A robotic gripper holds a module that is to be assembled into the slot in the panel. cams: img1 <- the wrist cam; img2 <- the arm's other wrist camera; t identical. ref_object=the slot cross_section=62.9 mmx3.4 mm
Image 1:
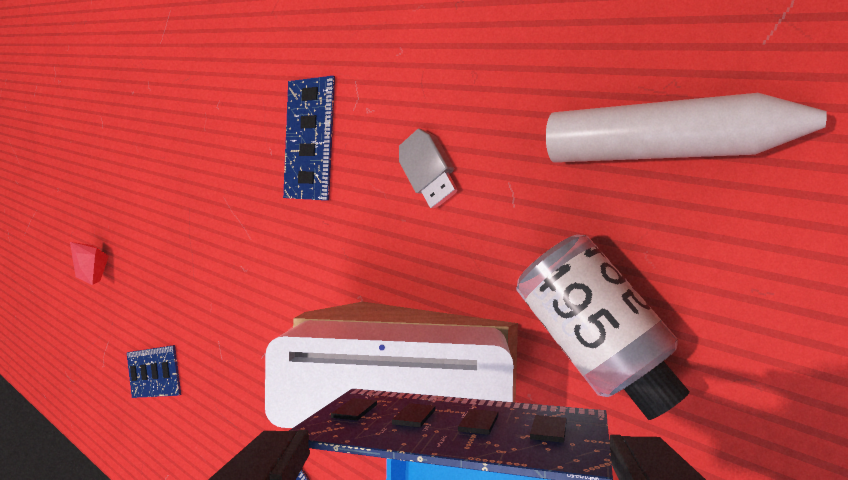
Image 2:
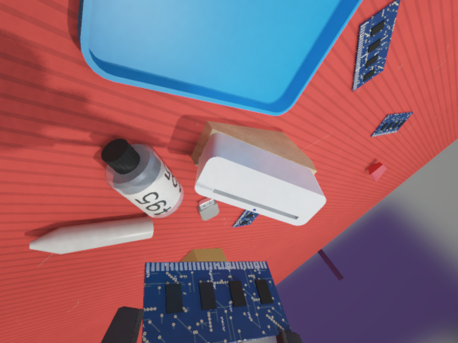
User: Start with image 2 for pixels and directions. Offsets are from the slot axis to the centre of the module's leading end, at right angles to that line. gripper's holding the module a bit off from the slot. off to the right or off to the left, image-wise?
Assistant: to the left

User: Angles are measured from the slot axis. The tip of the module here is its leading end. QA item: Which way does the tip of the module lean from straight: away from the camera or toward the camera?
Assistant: The tip leans 7° toward the camera.

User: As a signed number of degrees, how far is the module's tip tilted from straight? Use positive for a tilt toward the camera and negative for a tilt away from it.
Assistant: +7°

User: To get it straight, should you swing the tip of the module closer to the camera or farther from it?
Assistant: farther

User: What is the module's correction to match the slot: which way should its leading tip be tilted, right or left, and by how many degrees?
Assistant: Right, 11 degrees

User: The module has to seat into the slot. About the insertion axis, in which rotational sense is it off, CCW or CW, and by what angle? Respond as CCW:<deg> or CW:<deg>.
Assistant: CCW:2

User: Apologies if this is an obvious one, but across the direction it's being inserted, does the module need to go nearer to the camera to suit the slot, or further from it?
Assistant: further
